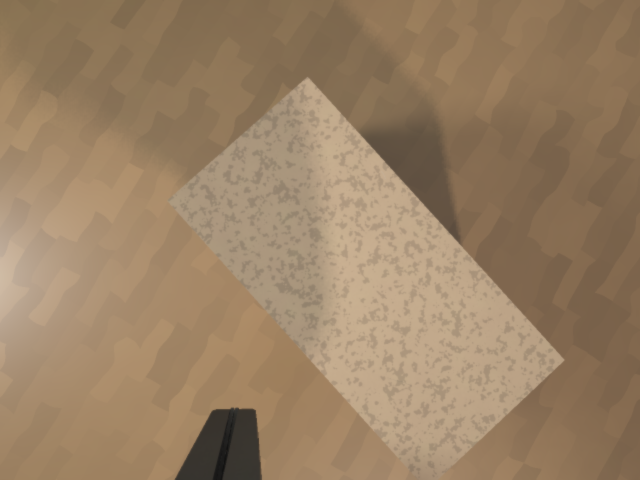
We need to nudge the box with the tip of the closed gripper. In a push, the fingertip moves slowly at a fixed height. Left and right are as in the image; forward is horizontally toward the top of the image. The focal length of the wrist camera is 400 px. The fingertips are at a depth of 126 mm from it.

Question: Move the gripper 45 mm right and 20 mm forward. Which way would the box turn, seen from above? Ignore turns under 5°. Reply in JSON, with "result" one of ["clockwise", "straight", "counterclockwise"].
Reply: {"result": "counterclockwise"}

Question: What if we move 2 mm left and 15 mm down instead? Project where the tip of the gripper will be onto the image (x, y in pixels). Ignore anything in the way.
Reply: [238, 398]

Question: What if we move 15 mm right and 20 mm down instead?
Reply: [286, 392]

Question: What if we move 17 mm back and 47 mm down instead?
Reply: [256, 409]

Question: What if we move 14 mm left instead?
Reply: [190, 415]

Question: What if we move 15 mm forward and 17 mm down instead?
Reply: [245, 354]
